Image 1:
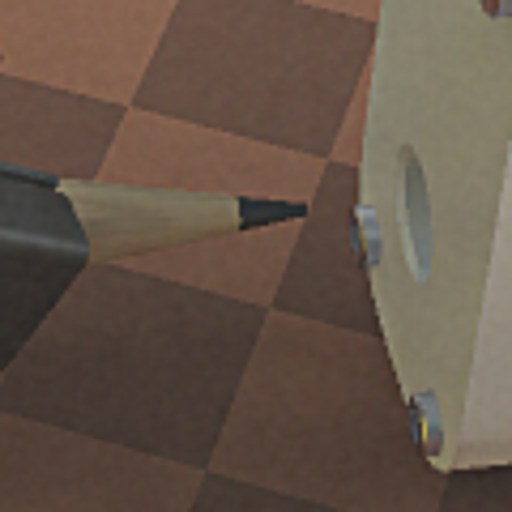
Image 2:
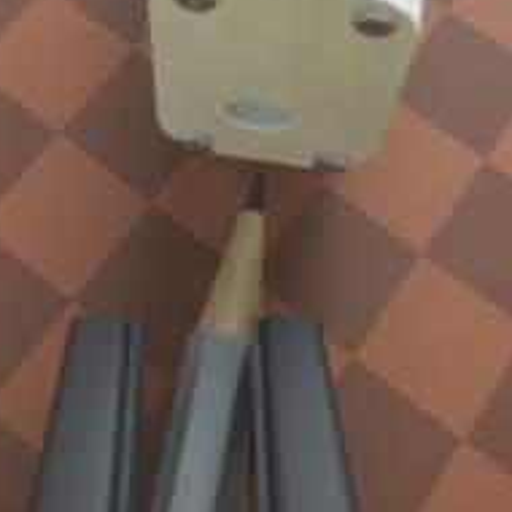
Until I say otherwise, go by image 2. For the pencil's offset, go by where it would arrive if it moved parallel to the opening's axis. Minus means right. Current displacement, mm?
-1 mm
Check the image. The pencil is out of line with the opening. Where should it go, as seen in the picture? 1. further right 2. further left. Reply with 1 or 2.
2
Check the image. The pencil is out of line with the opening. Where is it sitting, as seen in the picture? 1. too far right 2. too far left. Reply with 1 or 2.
1
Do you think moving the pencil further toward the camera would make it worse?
Yes
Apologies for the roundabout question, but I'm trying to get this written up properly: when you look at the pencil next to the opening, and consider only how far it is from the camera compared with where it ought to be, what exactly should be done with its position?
Move it farther from the camera
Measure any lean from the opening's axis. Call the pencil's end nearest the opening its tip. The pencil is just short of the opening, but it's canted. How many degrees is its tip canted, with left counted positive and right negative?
-3.6°
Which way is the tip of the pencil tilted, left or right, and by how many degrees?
Right, 3.6 degrees
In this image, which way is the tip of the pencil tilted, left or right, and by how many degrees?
Right, 3.6 degrees
